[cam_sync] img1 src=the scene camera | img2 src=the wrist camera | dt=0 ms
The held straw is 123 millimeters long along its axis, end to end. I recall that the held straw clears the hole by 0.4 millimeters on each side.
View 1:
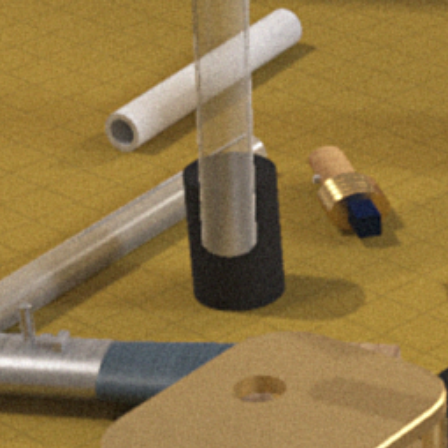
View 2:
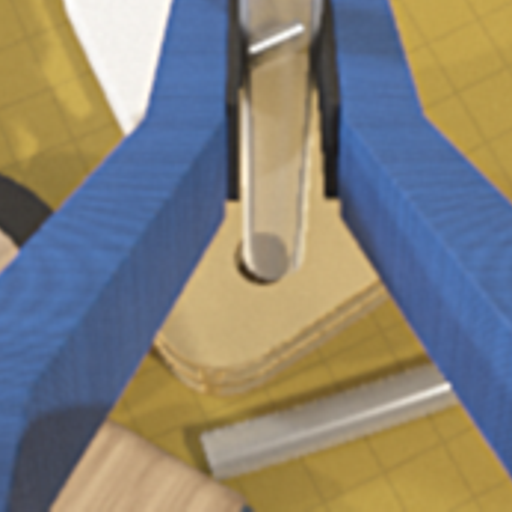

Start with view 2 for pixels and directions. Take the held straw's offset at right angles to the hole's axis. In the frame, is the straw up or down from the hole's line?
It's down from the line in the frame.
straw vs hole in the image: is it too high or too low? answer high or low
low
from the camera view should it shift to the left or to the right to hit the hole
to the left
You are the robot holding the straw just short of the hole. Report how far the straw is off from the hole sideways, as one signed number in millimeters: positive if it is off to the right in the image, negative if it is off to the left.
+1.7 mm
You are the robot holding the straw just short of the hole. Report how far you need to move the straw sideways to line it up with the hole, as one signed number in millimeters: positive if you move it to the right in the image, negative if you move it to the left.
-1.7 mm
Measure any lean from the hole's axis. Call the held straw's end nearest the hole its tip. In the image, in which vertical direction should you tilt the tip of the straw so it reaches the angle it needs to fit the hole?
Up
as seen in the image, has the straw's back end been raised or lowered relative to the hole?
it's been raised.
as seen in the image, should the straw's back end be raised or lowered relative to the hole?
it should be lowered.
